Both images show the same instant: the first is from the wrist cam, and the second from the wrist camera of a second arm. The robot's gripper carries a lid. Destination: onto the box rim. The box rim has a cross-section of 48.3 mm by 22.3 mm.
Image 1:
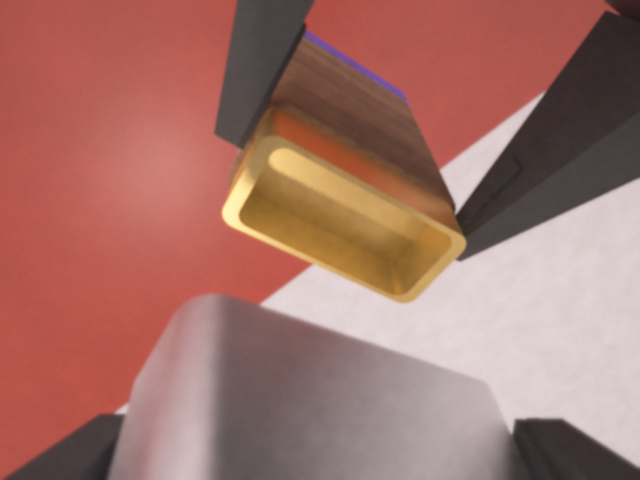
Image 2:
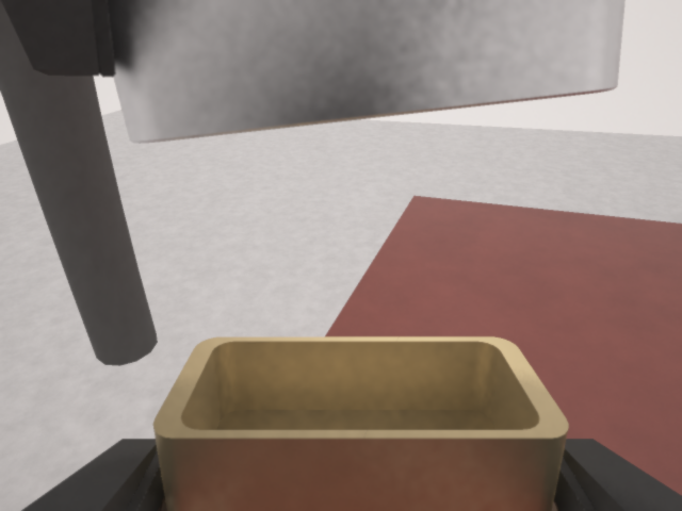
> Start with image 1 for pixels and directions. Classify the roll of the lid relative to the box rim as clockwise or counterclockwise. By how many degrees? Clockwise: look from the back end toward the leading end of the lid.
Clockwise, 1°
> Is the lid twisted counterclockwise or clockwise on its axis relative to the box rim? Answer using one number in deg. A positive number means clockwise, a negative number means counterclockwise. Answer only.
+1
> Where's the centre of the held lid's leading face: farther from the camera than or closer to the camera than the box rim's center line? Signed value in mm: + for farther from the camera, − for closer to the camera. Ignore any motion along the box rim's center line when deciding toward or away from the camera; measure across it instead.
+6.7
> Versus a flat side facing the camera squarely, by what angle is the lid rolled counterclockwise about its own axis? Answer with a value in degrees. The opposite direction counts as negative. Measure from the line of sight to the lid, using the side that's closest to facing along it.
-36
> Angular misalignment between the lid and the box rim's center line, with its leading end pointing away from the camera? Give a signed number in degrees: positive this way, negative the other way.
-3
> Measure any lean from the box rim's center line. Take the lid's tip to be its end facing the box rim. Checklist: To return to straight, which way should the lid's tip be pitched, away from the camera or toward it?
The tip should be pitched 3° away from the camera.
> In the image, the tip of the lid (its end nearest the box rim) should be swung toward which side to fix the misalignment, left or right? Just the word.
right
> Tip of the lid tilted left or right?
Left
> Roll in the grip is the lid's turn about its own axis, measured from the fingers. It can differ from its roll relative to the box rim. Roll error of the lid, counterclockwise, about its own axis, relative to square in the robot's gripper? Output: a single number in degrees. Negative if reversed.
-31
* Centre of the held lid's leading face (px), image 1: x=324, y=392
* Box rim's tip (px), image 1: x=347, y=230
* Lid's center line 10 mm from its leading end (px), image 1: x=331, y=457
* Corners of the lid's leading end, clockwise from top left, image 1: x=193, y=280, x=504, y=386, x=403, y=459, x=123, y=399
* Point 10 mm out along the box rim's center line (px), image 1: x=349, y=260
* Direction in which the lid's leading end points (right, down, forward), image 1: [-0.09, -0.62, 0.78]
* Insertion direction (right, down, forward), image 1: [0.00, -0.58, 0.81]
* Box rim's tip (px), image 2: x=358, y=378
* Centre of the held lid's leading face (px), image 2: x=364, y=111
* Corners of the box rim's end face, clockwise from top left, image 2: x=200, y=336, x=510, y=336, x=579, y=438, x=143, y=438
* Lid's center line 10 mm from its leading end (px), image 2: x=356, y=23
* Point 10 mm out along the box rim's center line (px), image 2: x=359, y=311
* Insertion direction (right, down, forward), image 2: [0.00, 0.94, 0.34]
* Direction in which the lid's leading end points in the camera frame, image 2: [0.11, 0.93, 0.34]
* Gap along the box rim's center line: 33.7 mm
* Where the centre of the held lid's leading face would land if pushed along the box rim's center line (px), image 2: x=360, y=345
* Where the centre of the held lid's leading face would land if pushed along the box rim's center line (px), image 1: x=323, y=257
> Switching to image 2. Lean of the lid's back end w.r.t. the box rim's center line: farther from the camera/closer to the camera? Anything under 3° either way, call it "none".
none
